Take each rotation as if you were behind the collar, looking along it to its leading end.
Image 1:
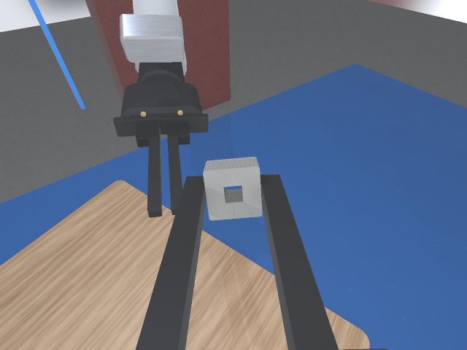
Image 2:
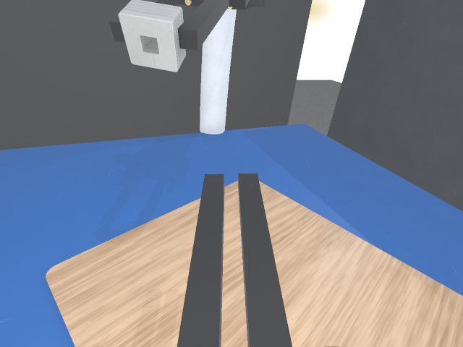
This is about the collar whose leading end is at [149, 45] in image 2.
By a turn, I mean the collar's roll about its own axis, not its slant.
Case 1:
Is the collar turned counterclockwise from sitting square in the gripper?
Yes
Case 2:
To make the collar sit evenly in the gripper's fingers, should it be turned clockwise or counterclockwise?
Clockwise
